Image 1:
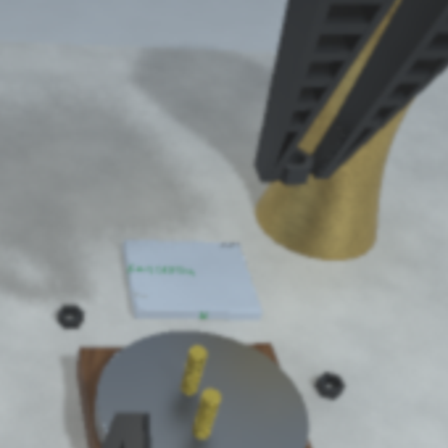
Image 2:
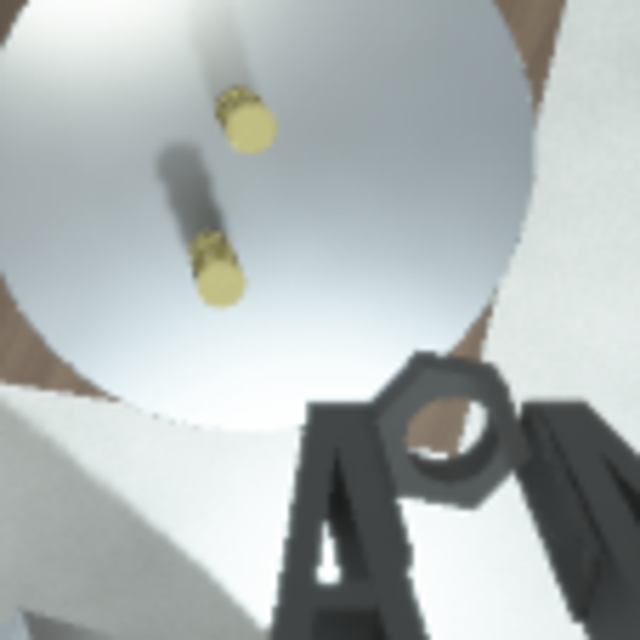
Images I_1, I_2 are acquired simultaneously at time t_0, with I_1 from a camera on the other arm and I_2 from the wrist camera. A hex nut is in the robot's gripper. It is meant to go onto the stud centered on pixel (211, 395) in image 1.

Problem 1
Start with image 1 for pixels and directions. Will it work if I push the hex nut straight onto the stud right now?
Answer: No. Tilt the hex nut's rear end 3 deg to the right, pivoting on its leading end. Shift the hex nut 2.9 mm to the left and 12.4 mm toward the viewer. Then push it straight on.
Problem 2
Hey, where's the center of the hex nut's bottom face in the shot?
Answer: (289, 175)
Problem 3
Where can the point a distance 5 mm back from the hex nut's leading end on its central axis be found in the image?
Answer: (293, 158)
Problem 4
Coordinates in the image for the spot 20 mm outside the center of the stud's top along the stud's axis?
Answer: (225, 349)
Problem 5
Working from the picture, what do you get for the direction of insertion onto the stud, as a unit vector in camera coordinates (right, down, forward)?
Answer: [-0.12, 0.70, 0.71]
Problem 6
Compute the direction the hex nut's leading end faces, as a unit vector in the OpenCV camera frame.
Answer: [-0.05, 0.69, 0.72]
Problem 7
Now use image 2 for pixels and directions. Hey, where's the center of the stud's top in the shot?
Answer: (222, 285)
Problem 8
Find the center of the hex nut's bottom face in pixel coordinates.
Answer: (440, 417)
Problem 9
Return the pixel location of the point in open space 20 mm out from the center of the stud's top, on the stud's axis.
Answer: (237, 330)
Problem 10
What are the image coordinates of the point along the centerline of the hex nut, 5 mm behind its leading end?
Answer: (451, 440)
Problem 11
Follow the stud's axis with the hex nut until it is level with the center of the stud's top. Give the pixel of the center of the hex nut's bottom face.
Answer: (304, 215)
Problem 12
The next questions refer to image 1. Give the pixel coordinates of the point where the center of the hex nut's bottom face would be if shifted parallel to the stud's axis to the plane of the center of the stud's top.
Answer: (228, 371)
